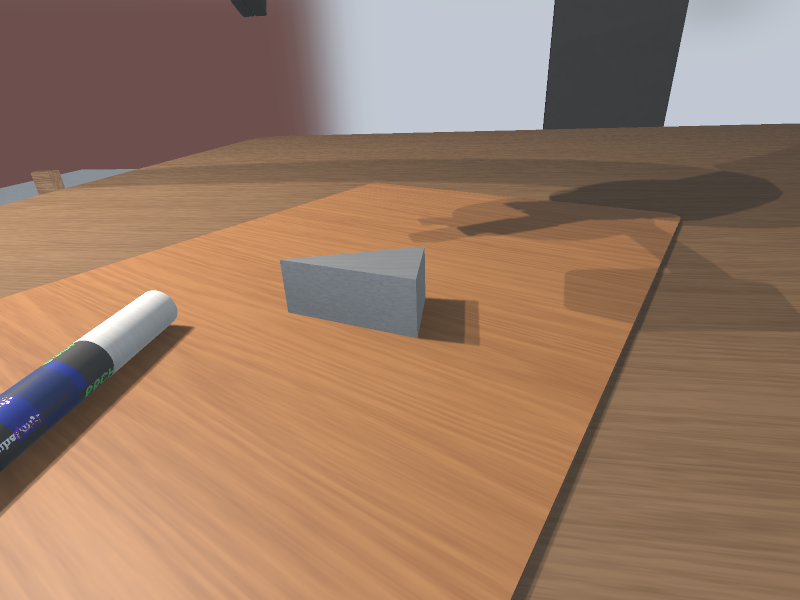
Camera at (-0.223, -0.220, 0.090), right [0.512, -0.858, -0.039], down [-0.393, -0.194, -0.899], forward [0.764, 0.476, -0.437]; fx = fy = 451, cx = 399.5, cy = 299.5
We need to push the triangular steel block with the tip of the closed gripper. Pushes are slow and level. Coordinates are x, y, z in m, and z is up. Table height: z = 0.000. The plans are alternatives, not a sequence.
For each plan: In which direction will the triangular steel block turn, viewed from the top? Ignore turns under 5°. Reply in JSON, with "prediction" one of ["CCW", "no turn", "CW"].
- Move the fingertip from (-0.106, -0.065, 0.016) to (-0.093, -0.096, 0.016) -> {"prediction": "no turn"}
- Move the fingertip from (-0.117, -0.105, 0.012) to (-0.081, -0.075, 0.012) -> {"prediction": "CW"}
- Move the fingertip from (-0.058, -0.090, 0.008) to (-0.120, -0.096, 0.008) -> {"prediction": "CCW"}
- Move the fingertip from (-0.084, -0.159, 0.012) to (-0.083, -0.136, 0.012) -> {"prediction": "no turn"}
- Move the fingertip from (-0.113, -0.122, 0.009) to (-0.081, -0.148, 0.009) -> {"prediction": "CCW"}
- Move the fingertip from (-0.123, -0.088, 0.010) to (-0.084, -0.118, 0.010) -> {"prediction": "CW"}
